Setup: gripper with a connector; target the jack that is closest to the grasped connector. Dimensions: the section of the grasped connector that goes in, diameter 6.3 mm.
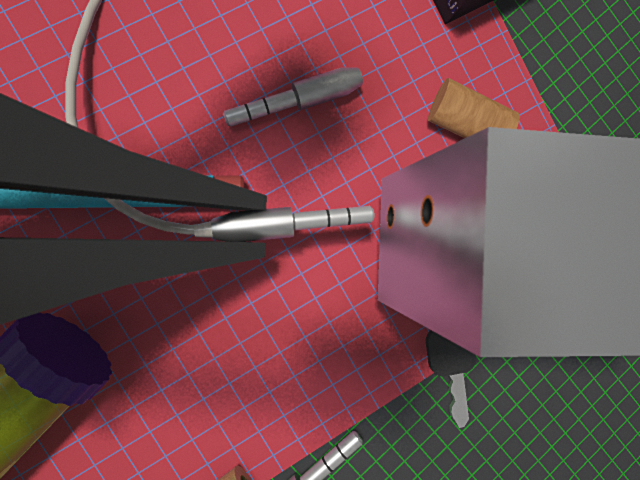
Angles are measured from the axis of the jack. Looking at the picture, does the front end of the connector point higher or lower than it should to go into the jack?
higher
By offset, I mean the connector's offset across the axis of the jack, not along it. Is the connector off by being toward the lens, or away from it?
Away from the lens, 8 mm.
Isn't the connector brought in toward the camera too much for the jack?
No
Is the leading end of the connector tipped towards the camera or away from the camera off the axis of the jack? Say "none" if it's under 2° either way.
none
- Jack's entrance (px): [390, 216]
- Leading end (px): [372, 214]
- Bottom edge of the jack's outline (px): [390, 226]
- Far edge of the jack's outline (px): [387, 216]
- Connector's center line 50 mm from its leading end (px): [235, 227]
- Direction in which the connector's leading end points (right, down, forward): [0.98, -0.10, 0.15]
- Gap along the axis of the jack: 4 mm
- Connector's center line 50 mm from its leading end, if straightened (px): [234, 208]
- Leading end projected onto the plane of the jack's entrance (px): [383, 214]
